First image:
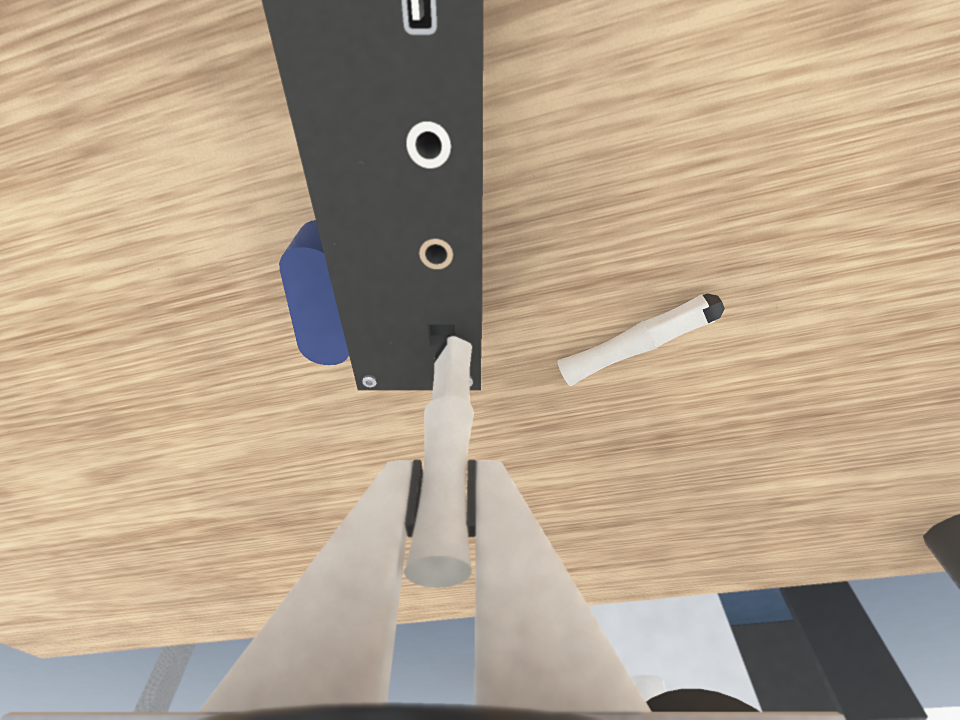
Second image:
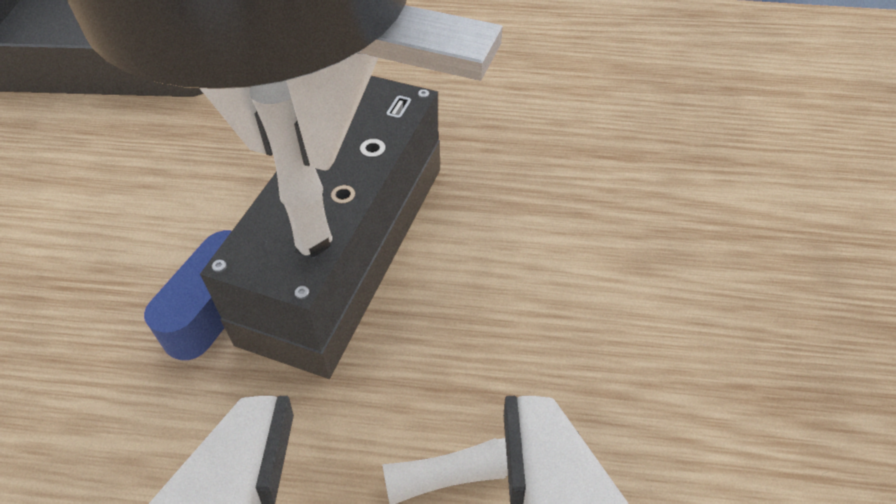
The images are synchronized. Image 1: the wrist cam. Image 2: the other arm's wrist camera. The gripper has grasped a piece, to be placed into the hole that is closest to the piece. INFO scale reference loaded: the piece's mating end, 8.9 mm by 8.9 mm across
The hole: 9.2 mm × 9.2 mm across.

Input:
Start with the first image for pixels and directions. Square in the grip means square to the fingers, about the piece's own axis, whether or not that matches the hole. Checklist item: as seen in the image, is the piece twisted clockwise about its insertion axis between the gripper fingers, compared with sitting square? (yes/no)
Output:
Yes
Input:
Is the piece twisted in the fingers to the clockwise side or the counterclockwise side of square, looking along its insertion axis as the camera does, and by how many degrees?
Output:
the clockwise side, 30 degrees
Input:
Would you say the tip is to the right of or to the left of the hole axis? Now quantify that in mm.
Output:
right, 4 mm
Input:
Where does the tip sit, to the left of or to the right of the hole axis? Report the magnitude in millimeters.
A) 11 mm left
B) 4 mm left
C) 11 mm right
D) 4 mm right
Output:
D
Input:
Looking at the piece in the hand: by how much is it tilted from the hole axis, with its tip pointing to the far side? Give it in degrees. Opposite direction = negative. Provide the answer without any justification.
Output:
0
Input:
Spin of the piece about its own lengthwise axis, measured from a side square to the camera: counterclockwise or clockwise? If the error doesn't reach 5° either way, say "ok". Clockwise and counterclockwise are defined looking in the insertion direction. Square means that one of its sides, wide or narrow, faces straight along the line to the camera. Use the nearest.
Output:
clockwise
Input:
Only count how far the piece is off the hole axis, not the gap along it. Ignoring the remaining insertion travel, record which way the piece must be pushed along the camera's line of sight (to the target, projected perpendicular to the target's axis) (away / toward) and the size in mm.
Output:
Toward, 1 mm
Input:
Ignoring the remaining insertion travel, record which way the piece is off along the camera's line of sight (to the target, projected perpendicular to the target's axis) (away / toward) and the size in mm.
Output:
Away, 1 mm
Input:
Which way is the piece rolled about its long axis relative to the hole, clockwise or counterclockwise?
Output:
clockwise
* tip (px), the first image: (453, 342)
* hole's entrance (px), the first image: (441, 335)
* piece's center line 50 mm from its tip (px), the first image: (445, 463)
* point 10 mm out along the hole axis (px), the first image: (439, 354)
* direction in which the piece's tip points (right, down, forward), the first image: [0.00, -0.66, 0.76]
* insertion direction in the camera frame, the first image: [0.00, -0.66, 0.76]
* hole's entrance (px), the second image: (309, 246)
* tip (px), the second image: (315, 250)
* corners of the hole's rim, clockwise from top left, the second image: (304, 235), (325, 241), (314, 258), (293, 252)
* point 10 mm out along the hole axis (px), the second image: (305, 230)
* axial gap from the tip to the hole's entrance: 2 mm
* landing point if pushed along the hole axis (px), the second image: (316, 253)
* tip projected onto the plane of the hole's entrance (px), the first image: (454, 339)
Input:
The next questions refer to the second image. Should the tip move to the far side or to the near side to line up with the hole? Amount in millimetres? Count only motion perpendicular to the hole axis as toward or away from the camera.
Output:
far side, 4 mm
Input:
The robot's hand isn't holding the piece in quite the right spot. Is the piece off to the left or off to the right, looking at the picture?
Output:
It's off to the right.
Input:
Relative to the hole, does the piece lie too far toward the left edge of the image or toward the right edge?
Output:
It lies too far toward the right edge.
